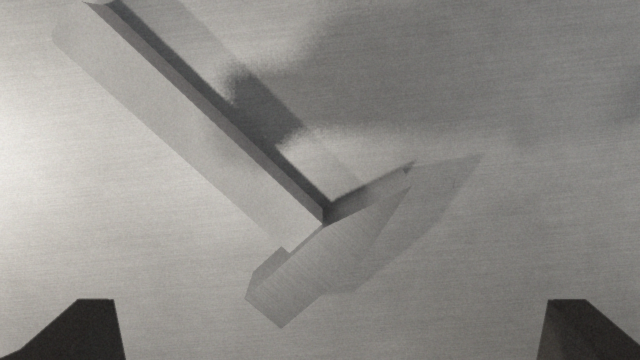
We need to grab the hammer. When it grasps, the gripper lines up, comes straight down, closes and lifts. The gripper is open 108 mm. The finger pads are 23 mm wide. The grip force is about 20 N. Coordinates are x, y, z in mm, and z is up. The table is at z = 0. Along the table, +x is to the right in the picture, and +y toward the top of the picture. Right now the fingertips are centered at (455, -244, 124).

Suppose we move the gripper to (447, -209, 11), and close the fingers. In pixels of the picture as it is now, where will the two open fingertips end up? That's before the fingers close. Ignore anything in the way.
(203, 124) and (422, 122)

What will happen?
A finger hits the hammer on the way in.

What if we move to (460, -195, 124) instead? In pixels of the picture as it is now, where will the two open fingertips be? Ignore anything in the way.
(111, 154) and (603, 151)

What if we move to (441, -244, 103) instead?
(108, 290) and (461, 291)

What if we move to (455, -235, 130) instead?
(103, 323) and (559, 324)

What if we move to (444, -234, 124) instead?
(72, 302) and (501, 303)
